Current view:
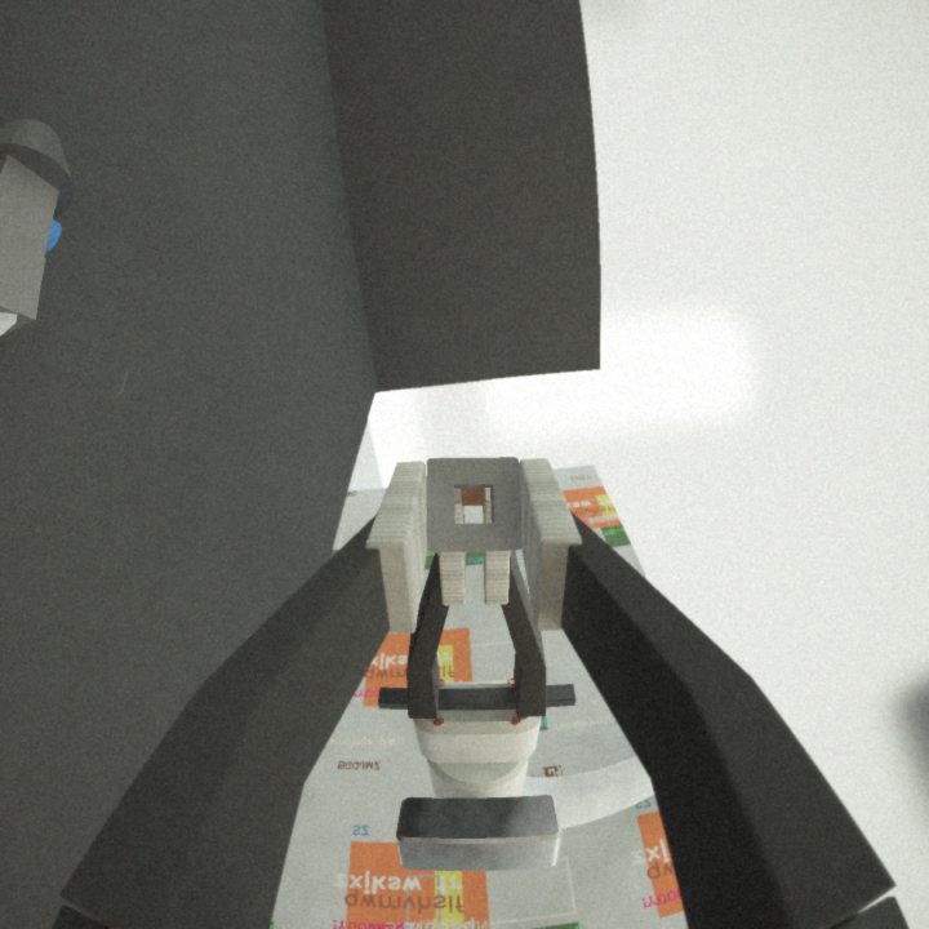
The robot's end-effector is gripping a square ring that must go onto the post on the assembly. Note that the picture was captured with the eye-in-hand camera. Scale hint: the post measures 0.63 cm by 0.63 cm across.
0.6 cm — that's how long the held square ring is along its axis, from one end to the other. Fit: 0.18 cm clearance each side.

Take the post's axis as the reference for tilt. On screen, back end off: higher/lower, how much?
Higher, 12°
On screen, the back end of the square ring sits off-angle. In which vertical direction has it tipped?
Up
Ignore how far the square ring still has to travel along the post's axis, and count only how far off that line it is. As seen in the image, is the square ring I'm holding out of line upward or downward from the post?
downward
